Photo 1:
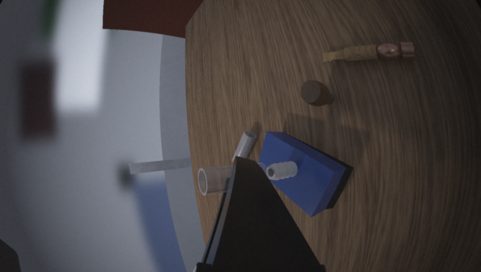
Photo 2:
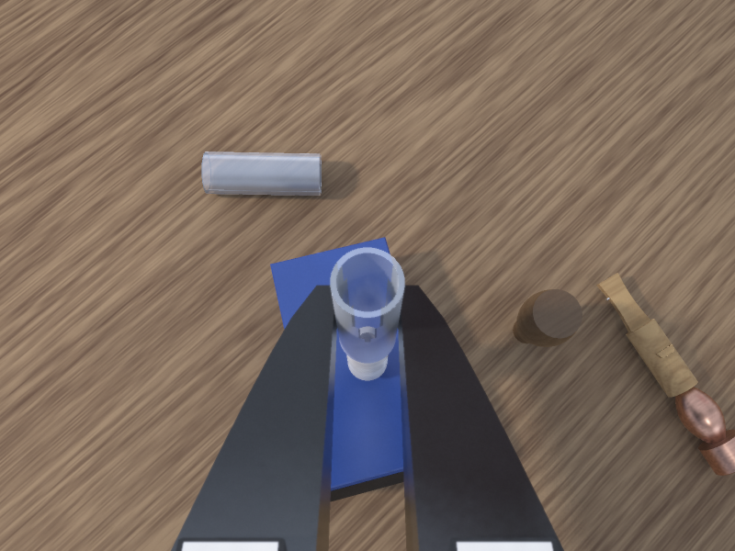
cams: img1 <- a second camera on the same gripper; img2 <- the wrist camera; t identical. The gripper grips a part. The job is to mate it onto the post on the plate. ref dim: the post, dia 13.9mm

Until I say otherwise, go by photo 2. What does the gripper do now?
It's lined up and straight, so slide it straight on.
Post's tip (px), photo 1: (270, 172)
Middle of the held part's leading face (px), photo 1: (261, 173)
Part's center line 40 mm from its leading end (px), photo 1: (211, 180)
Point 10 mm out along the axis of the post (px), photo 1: (260, 174)
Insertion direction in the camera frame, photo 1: [0.85, -0.01, 0.53]
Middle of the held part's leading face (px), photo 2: (367, 335)
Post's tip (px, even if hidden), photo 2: (367, 343)
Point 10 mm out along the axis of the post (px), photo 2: (367, 334)
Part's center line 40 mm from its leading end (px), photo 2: (367, 291)
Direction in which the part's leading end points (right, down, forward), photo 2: [0.00, 0.35, 0.94]
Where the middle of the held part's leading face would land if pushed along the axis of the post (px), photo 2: (367, 342)
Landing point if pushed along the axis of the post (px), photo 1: (270, 172)
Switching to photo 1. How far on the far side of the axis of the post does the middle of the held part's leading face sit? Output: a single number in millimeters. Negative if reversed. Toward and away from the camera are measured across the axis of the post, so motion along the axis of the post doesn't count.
+0.1
